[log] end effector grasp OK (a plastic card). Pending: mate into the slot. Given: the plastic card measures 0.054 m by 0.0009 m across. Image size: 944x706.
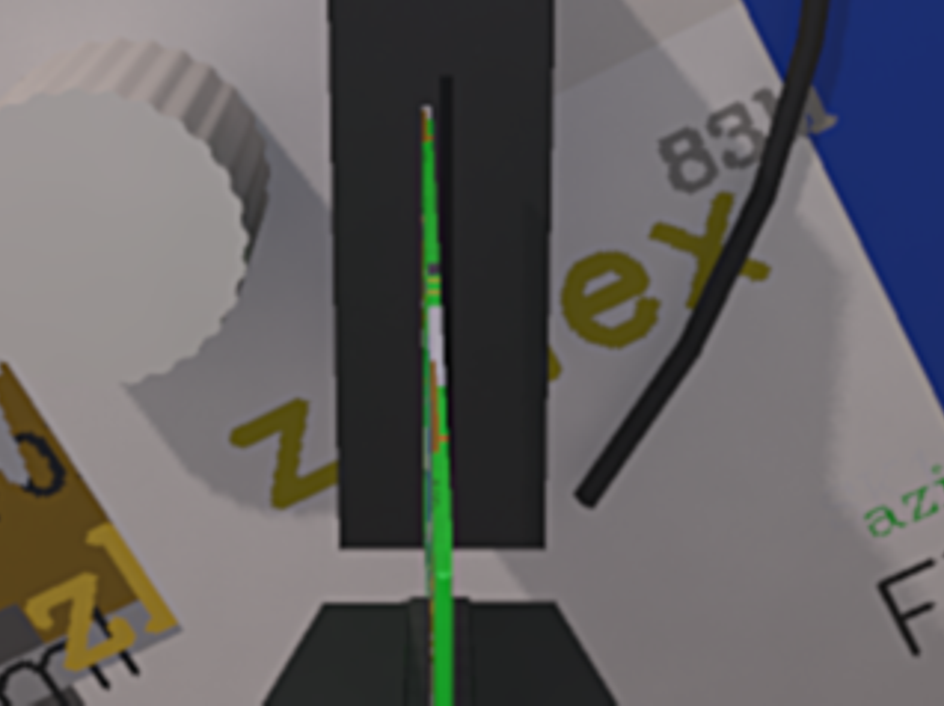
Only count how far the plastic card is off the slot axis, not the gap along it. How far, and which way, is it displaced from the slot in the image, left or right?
2 mm left
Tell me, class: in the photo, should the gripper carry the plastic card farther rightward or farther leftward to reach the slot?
It should carry it farther rightward.
